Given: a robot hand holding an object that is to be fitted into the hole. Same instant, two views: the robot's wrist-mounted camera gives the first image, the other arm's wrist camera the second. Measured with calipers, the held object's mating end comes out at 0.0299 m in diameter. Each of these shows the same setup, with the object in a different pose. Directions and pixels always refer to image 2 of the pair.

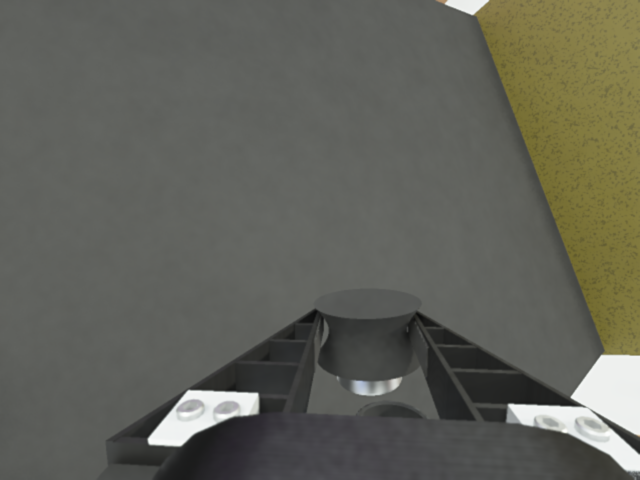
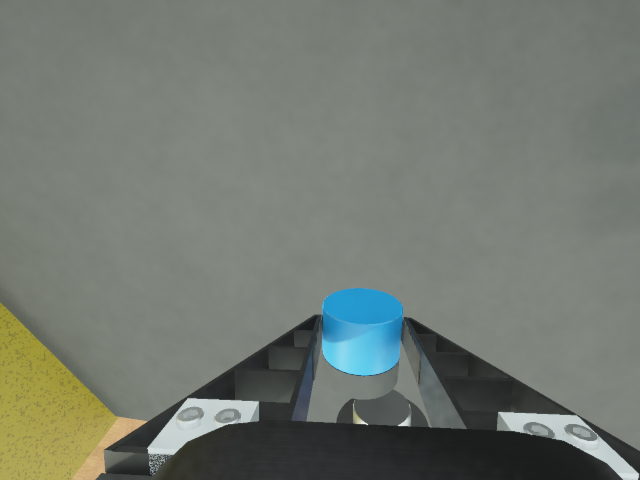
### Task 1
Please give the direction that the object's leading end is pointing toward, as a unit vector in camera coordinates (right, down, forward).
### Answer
[-0.05, -0.96, -0.28]

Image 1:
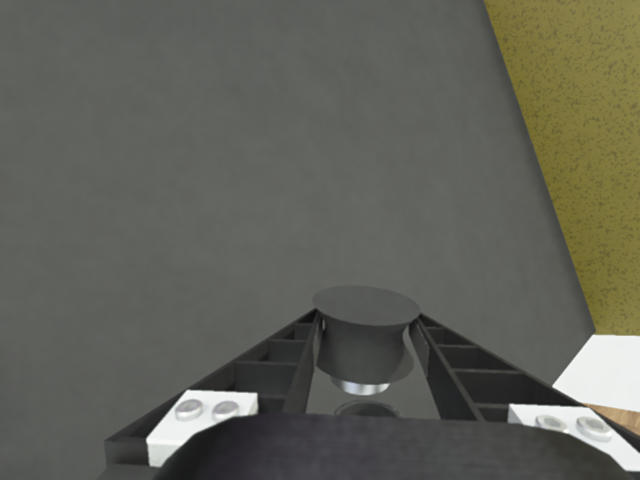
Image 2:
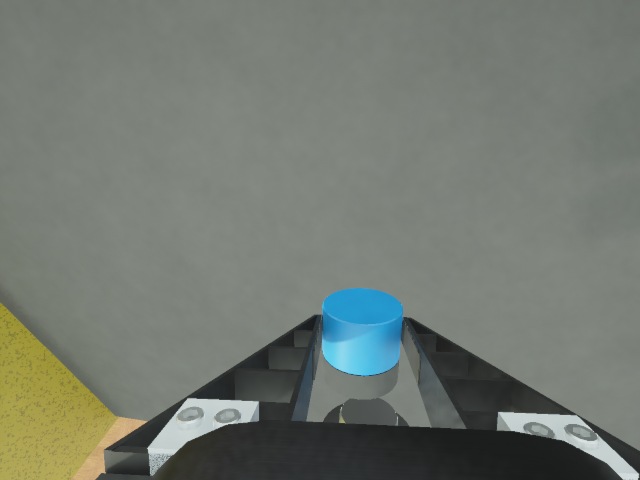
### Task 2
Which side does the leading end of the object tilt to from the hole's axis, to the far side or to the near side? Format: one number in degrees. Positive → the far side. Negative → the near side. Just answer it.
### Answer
4
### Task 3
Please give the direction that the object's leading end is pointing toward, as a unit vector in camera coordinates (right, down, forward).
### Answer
[0.05, -0.97, -0.23]

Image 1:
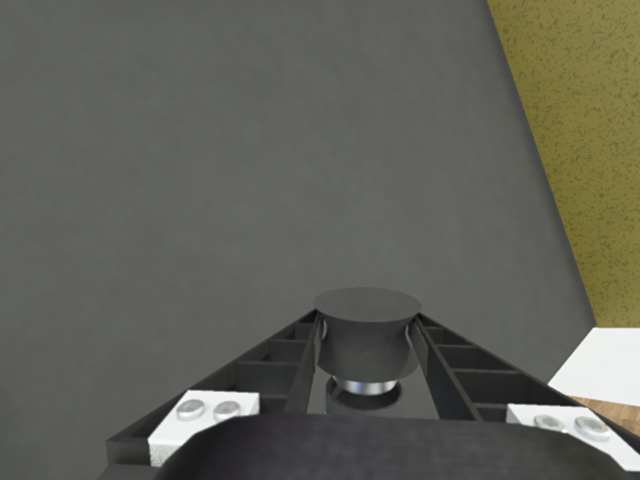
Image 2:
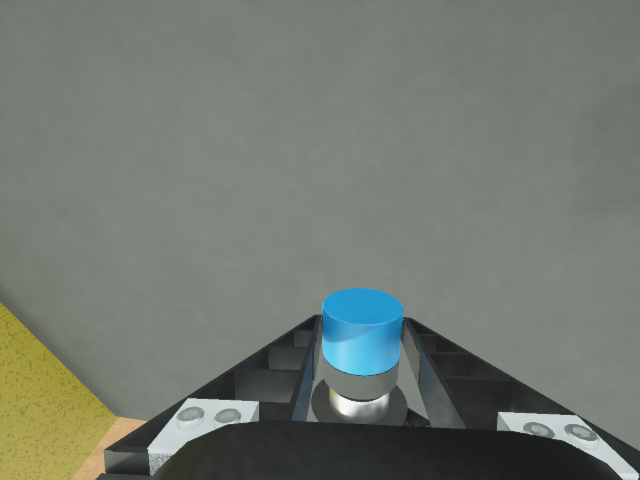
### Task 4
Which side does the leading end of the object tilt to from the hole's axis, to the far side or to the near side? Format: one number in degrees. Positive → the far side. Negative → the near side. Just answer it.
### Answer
0
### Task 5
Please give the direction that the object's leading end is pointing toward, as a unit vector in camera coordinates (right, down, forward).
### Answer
[0.01, -0.96, -0.29]

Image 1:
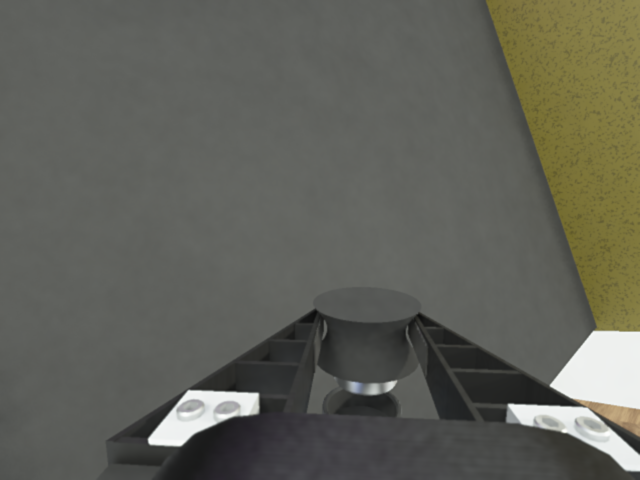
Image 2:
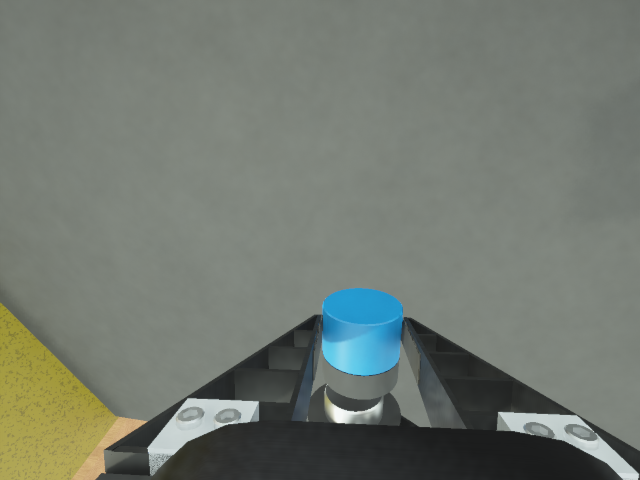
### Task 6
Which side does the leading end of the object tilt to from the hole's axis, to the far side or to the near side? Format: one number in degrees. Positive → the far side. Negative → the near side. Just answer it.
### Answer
0
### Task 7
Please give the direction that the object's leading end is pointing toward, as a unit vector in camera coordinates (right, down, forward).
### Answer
[0.00, -0.96, -0.29]

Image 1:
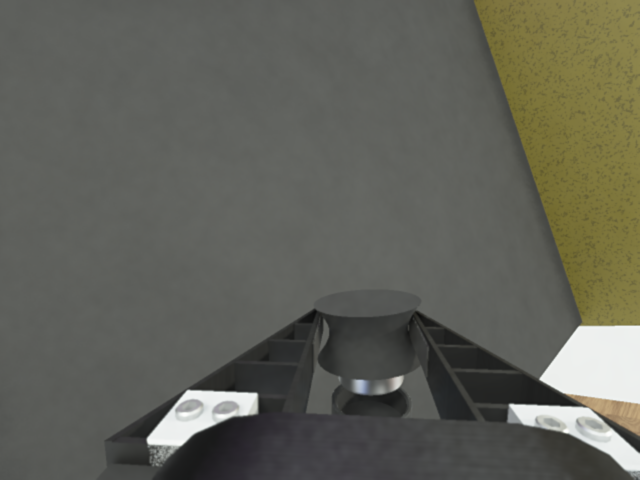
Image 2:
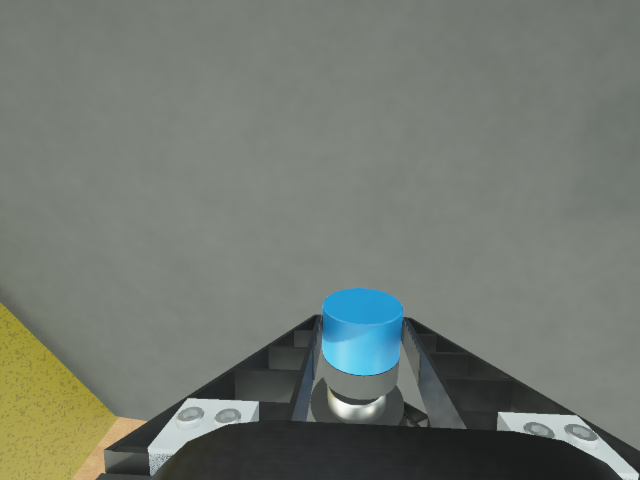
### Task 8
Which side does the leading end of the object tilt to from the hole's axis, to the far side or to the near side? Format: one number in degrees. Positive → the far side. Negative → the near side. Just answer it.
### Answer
-5
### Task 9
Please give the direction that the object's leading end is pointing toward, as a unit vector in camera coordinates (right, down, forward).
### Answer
[-0.03, -0.93, -0.38]

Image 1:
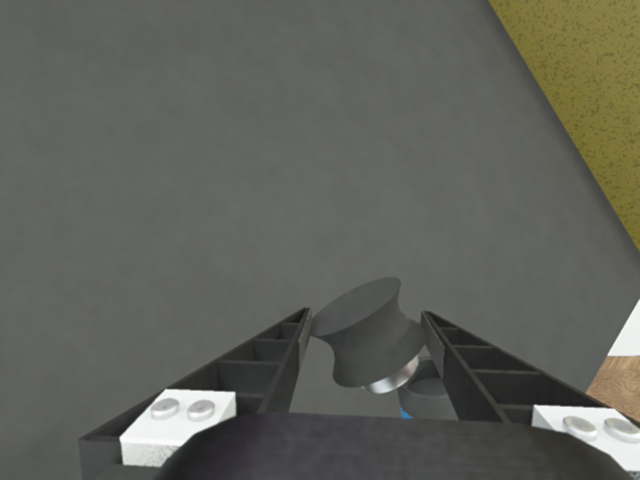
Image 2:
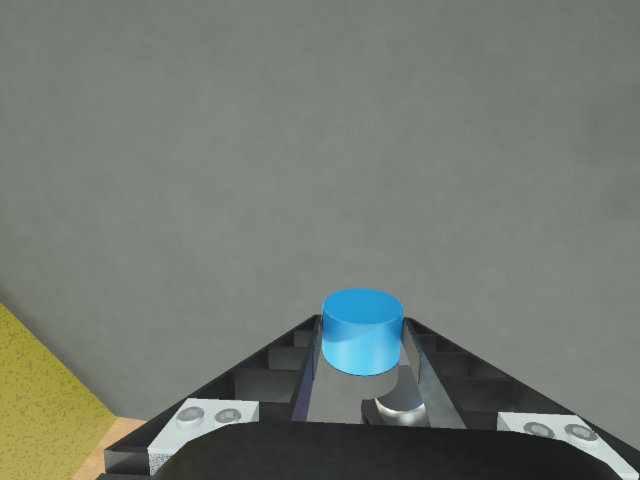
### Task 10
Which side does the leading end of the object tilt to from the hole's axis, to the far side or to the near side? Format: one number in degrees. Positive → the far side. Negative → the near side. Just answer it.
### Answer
-10
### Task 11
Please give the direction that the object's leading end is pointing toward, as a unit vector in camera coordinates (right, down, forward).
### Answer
[-0.28, -0.88, -0.38]
